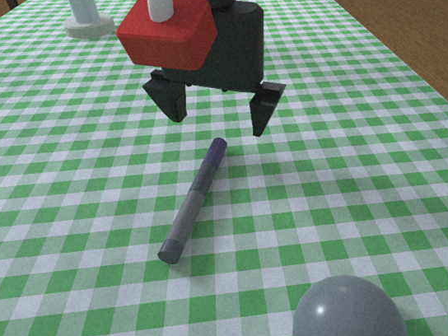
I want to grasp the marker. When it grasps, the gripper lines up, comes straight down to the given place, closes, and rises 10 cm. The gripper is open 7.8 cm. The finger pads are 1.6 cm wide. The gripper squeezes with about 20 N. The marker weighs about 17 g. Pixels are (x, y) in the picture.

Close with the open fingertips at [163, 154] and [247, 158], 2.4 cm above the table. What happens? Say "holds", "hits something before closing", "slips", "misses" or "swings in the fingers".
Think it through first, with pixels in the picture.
Way in: clear.
Between the pads: nothing. They close 0.8 cm short of it.
Answer: misses
